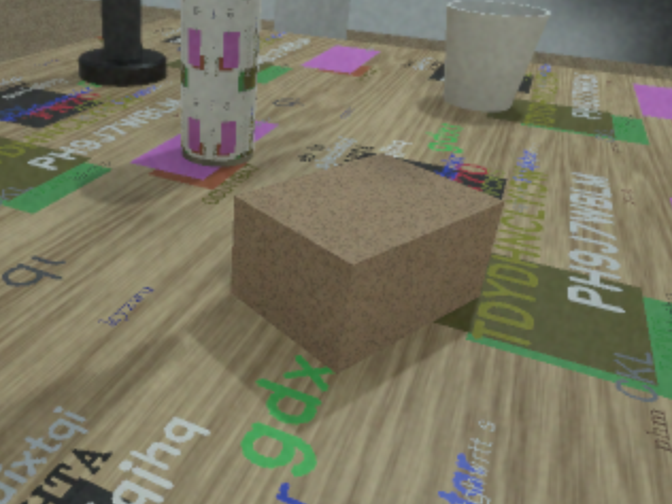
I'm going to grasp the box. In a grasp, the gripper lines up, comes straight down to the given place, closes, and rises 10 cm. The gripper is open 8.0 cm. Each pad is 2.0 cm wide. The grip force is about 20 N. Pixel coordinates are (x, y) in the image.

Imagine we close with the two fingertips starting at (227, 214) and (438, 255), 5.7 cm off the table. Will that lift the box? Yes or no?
No
